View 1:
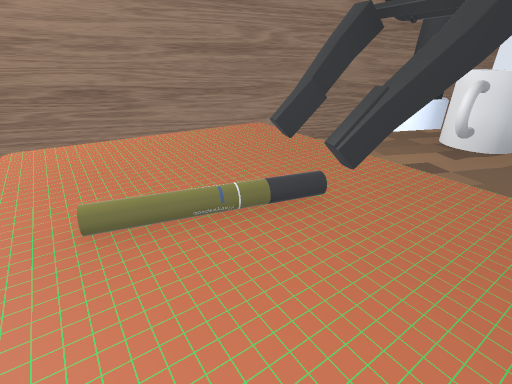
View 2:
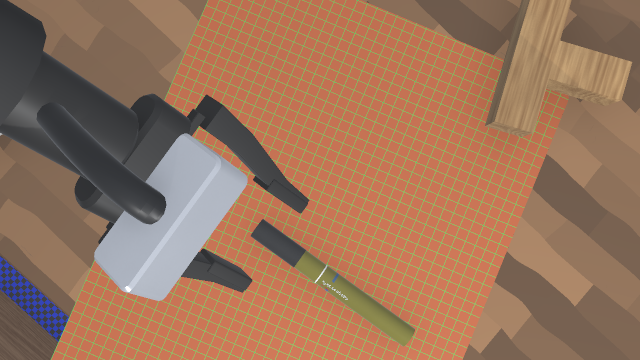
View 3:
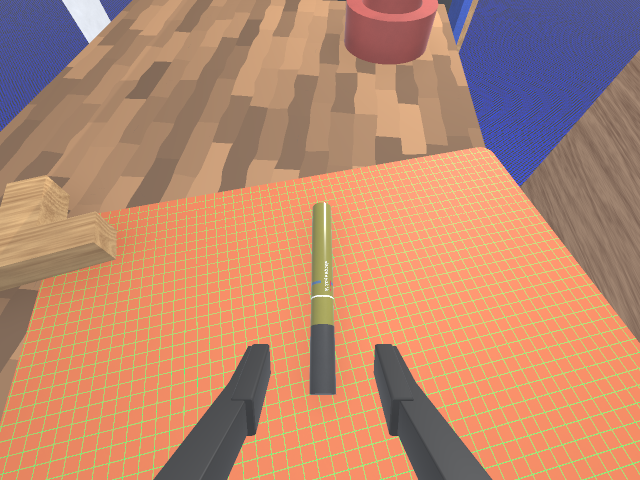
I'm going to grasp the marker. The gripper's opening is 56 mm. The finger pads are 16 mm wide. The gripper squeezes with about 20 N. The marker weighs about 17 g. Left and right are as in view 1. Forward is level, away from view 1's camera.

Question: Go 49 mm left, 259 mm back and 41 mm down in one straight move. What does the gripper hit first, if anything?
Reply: The T-shaped wooden part
